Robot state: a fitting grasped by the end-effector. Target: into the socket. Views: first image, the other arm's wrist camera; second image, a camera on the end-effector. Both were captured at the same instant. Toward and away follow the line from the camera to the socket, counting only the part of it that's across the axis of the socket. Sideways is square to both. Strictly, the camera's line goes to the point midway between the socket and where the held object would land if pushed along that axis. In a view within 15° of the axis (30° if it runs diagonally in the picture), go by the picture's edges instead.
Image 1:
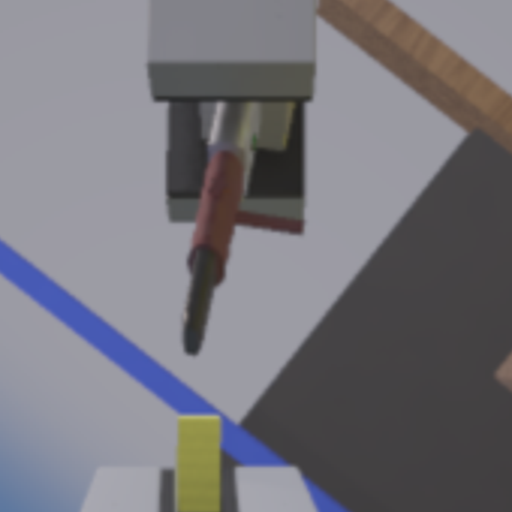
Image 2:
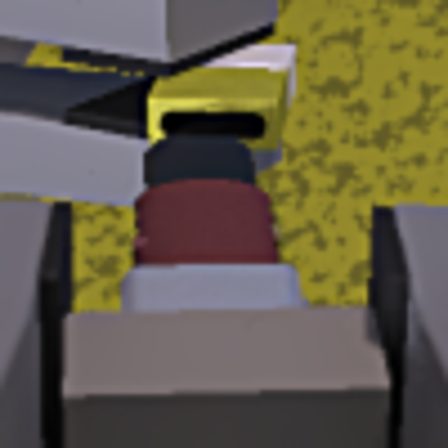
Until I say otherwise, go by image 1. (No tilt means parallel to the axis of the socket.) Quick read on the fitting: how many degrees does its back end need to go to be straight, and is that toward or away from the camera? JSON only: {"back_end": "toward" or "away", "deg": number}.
{"back_end": "toward", "deg": 10}
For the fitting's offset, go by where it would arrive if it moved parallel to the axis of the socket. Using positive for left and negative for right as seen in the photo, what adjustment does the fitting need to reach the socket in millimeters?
-2 mm
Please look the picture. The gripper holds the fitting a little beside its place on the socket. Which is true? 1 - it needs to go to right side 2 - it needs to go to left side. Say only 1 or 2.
1
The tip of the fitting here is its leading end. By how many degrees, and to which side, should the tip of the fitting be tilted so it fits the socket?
10° to the right
